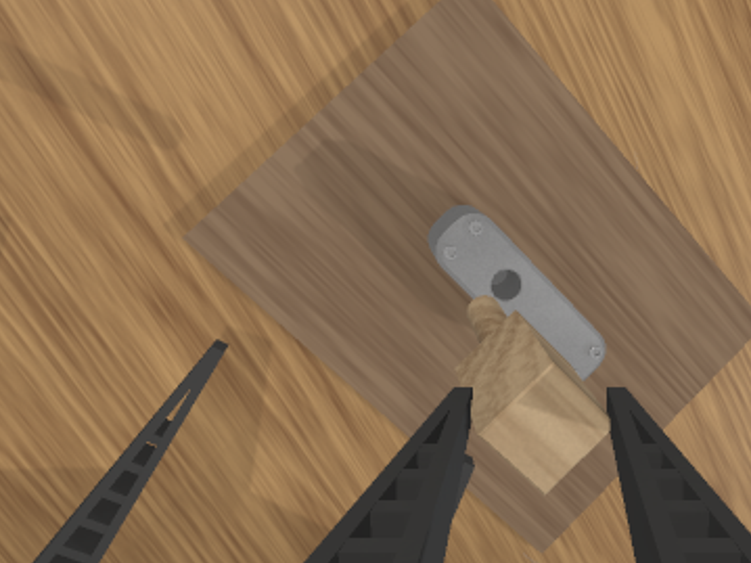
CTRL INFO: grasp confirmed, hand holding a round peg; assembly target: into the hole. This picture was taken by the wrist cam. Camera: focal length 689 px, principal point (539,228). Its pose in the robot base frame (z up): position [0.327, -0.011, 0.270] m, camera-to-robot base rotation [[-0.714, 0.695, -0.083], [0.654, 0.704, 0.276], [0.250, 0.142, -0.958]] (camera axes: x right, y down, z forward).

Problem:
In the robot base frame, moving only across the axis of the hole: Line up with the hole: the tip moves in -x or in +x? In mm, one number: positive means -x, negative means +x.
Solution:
9.2
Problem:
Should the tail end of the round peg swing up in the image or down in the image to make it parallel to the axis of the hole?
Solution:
up
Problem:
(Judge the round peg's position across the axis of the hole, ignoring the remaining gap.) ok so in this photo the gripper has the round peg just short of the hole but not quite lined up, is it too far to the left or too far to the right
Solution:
too far to the left
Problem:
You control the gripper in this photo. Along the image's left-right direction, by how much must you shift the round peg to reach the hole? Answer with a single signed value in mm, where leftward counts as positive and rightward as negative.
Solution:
-11.4 mm
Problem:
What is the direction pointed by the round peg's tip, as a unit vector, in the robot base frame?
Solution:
[-0.04, -0.04, -1.00]
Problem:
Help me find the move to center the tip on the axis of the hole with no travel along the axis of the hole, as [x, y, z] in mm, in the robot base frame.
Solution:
[-9.2, 6.8, 0.0]
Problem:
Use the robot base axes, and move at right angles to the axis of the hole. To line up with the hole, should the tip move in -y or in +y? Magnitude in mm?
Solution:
+y, 6.8 mm
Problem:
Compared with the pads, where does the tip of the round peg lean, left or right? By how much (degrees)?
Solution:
left, 14.3°
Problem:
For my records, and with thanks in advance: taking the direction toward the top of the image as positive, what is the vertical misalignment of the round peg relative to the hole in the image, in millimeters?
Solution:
-1.2 mm
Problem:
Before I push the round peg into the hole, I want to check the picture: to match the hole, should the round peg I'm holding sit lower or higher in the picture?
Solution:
higher
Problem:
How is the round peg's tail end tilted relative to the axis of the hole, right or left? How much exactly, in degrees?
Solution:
left, 0.2°
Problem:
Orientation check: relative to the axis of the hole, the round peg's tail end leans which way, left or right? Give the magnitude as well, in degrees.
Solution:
left, 0.2°
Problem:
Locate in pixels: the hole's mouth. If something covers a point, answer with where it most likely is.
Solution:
(506,285)
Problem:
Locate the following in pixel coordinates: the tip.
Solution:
(483,311)
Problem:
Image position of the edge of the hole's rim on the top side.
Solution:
(506,270)
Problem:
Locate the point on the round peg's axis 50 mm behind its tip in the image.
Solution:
(524,386)
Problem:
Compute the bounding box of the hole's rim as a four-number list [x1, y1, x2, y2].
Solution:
[491, 270, 521, 300]
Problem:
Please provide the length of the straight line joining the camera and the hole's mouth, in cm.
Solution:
21.7 cm
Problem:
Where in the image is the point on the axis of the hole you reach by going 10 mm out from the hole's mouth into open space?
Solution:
(513,293)
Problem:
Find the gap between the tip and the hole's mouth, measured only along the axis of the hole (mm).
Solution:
24.0 mm
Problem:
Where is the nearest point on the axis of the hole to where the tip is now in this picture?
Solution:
(524,304)
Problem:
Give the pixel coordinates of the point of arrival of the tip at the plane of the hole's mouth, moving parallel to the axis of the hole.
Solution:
(470,291)
